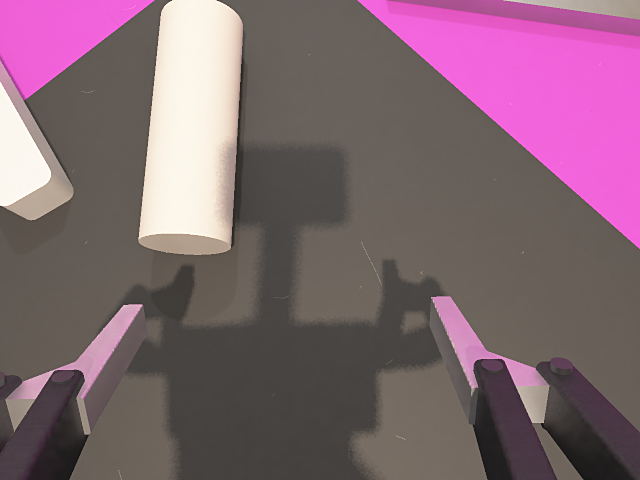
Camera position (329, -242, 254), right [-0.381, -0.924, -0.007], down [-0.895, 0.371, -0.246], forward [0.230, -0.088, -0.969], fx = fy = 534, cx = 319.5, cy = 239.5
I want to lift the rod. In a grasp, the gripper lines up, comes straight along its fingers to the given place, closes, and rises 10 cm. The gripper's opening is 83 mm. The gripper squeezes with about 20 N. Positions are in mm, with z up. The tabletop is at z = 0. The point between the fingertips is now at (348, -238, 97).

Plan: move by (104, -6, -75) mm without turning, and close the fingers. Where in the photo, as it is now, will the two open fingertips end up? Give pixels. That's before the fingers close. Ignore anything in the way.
(141, 125) and (317, 120)

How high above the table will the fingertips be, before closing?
23 mm

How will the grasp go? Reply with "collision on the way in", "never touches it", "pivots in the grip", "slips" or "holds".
holds

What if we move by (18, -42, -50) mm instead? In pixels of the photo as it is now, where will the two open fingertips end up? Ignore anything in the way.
(272, 250) and (481, 245)

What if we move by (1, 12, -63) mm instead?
(167, 344) and (372, 339)

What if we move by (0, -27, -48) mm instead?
(252, 305) and (469, 299)

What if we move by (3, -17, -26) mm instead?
(214, 300) and (456, 294)
